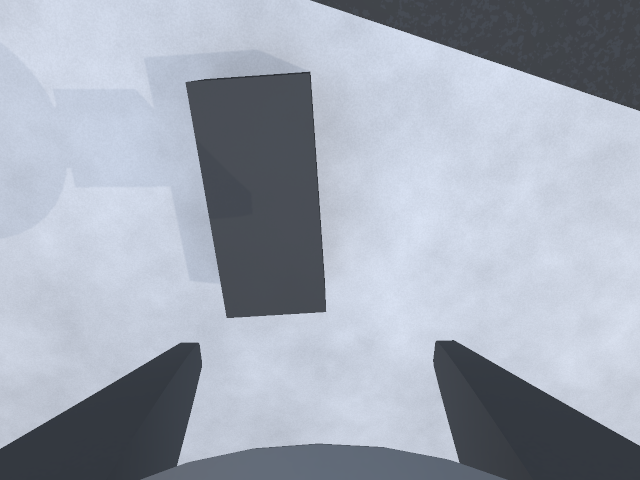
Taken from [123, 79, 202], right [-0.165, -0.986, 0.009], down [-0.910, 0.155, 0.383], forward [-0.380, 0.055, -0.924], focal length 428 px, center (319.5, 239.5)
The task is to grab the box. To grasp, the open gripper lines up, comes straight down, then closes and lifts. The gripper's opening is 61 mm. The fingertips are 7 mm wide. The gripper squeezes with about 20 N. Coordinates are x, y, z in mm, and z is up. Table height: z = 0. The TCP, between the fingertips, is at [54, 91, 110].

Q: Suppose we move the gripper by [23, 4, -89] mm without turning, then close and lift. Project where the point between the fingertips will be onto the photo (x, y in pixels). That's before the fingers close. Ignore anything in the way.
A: [299, 181]

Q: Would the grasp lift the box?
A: No.

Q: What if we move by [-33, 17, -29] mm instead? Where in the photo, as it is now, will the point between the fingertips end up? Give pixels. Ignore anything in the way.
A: [286, 382]

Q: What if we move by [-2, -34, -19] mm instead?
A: [430, 301]

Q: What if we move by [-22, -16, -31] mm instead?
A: [374, 341]

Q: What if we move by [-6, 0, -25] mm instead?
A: [320, 317]
